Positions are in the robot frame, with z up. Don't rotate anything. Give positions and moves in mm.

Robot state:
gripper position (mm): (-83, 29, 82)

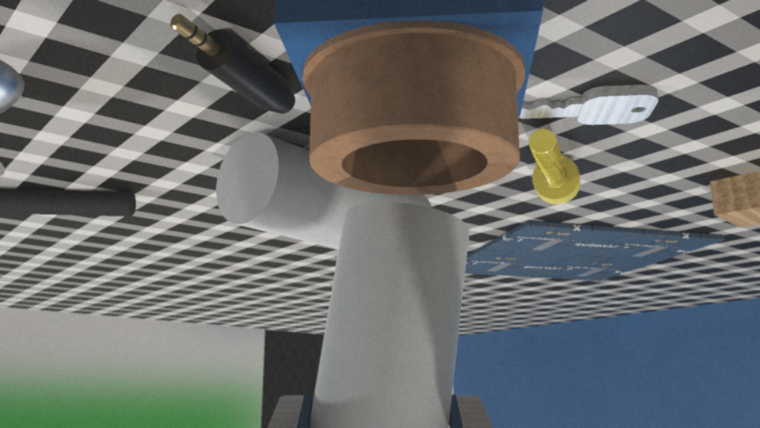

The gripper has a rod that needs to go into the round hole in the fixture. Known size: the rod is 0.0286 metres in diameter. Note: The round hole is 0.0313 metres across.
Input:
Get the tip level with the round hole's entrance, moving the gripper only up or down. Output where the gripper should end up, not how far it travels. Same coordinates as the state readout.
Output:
(-83, 29, 72)
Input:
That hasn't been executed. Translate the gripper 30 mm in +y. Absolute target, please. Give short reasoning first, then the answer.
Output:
Now at (-83, 29, 82)
Move by (0, 30, 0)
x: -83 + 0 = -83
y: 29 + 30 = 59
z: 82 + 0 = 82
=> (-83, 59, 82)
